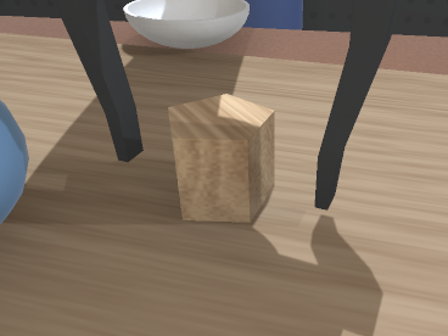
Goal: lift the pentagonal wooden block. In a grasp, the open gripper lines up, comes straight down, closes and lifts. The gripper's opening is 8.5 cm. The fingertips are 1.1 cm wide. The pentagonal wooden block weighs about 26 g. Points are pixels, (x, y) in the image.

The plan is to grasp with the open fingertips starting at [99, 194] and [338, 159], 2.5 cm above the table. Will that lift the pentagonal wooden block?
No
